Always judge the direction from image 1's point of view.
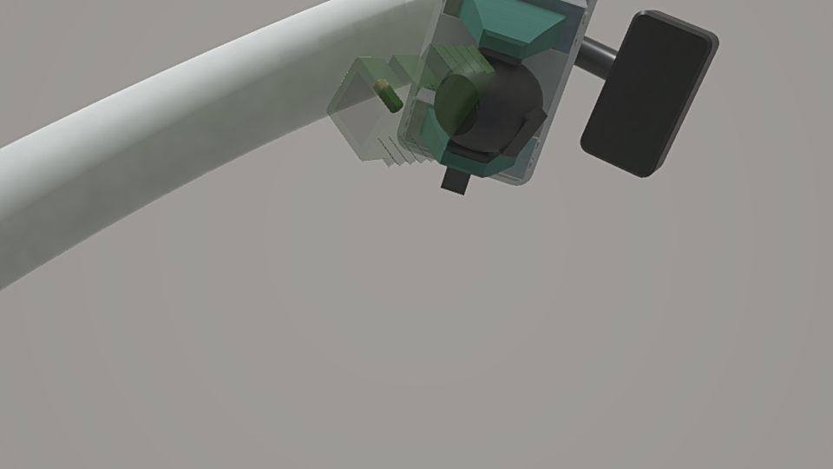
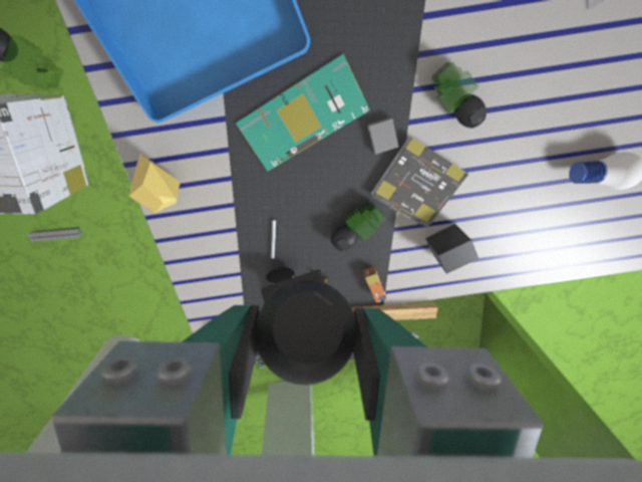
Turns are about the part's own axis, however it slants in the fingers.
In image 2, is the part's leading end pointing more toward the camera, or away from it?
away

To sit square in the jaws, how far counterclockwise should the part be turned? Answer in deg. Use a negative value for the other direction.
+20.6
